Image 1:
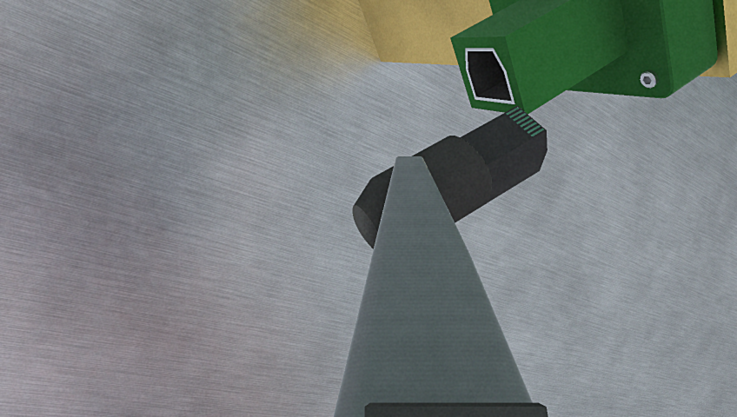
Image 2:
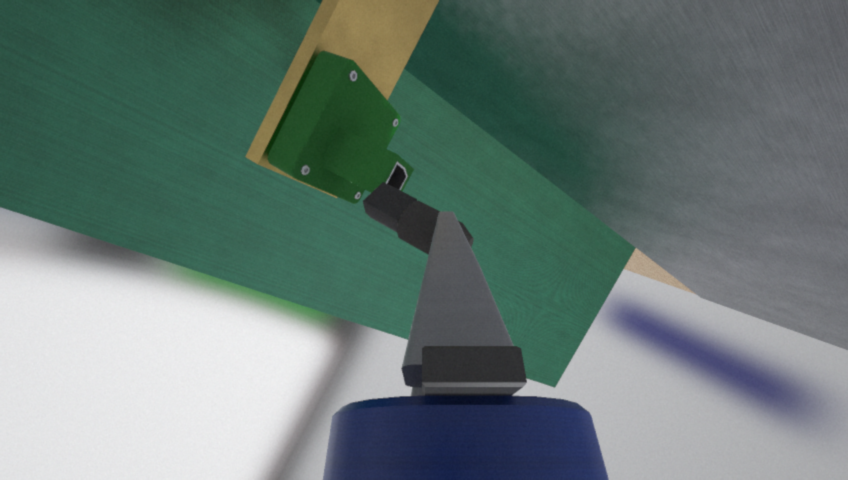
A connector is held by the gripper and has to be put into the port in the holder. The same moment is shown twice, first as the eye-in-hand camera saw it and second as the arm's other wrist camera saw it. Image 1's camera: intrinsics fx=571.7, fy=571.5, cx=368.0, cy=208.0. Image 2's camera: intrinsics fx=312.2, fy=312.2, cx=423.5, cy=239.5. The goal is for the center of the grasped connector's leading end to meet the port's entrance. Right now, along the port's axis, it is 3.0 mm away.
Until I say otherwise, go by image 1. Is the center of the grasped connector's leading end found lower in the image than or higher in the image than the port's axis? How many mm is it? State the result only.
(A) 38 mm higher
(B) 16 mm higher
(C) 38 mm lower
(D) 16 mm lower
D
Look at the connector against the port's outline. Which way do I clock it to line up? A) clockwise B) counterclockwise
B
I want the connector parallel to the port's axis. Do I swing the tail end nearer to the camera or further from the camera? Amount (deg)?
1° further
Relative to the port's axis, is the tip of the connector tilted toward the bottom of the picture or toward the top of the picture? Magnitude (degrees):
2° down
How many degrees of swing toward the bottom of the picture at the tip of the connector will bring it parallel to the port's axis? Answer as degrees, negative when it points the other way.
-2
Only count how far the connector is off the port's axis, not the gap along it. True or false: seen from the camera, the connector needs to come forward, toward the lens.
False
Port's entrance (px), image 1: (486, 75)
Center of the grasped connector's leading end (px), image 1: (526, 135)
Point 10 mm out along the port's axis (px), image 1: (453, 94)
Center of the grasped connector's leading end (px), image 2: (374, 201)
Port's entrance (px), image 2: (396, 181)
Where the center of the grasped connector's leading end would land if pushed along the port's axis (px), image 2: (369, 198)
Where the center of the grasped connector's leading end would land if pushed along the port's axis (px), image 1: (536, 129)
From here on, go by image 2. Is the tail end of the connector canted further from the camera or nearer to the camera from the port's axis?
Further
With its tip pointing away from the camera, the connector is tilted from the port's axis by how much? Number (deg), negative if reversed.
-3
